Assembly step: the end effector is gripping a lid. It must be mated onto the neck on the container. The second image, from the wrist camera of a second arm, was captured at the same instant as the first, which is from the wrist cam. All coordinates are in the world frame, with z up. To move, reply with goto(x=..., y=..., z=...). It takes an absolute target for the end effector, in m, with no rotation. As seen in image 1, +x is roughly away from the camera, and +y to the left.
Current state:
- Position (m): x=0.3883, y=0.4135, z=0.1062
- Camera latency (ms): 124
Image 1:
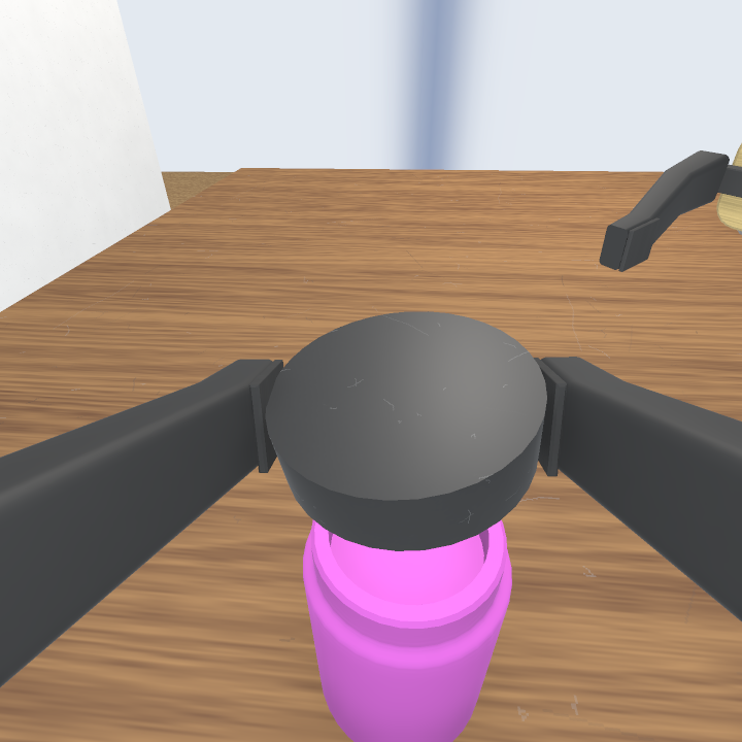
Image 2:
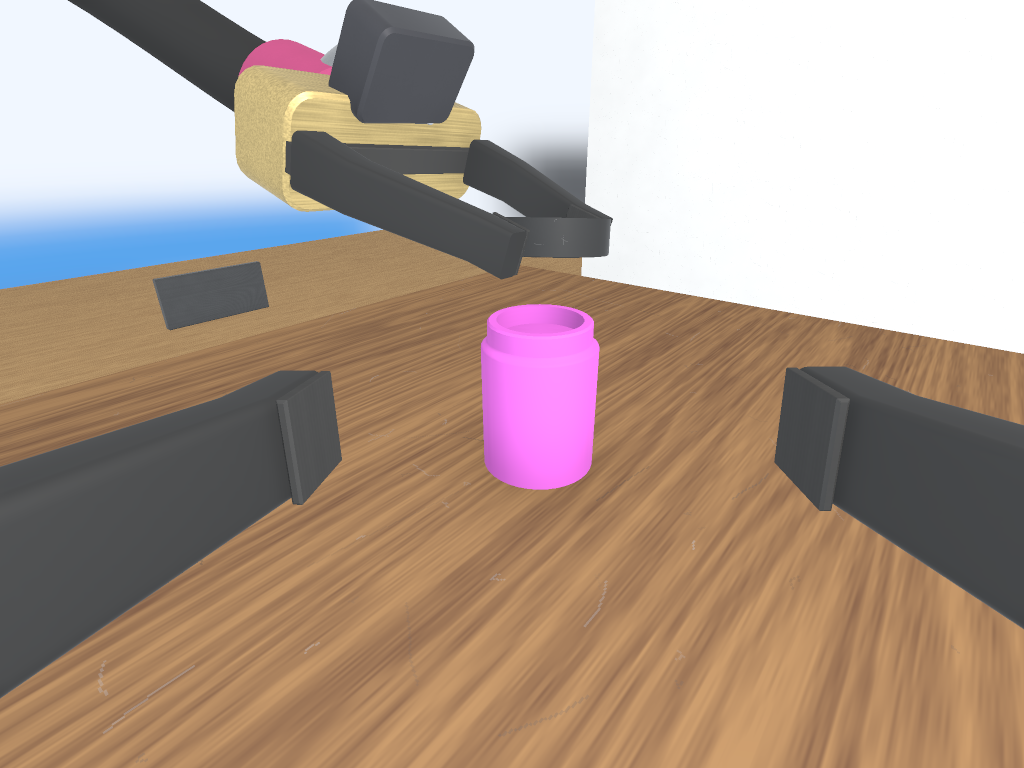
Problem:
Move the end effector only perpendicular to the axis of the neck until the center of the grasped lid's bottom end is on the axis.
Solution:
goto(x=0.3869, y=0.4123, z=0.1062)

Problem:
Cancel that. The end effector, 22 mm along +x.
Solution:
goto(x=0.4103, y=0.4135, z=0.1062)

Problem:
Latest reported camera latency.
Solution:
124 ms
